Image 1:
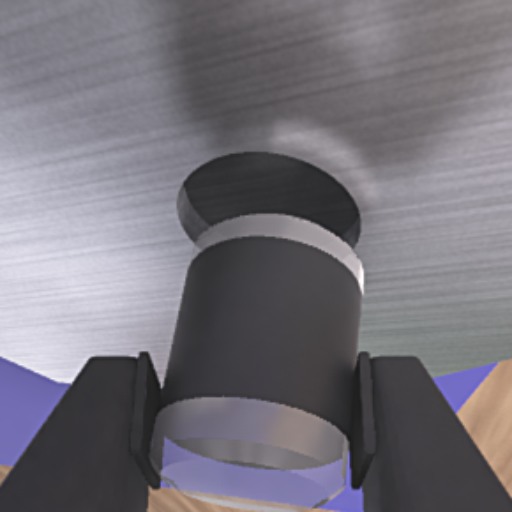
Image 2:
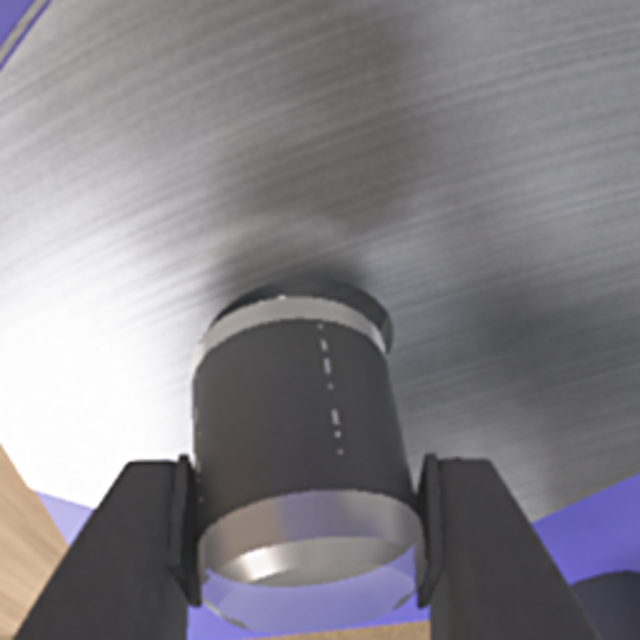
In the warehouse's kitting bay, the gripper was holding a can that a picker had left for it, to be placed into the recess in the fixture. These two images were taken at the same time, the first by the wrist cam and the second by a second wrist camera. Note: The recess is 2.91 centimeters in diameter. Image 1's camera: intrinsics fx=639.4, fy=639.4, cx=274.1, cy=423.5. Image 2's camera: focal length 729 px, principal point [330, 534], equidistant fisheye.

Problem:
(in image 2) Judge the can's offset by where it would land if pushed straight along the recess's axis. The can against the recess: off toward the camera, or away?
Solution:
toward the camera

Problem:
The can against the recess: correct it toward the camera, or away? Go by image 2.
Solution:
away

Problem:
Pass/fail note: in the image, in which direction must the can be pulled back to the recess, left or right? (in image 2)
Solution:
Right

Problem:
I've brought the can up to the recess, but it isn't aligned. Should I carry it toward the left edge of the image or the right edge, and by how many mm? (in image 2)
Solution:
The right edge, 2.0 mm

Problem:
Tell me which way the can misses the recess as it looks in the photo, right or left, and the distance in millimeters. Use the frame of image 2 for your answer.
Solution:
Left, 2.0 millimeters
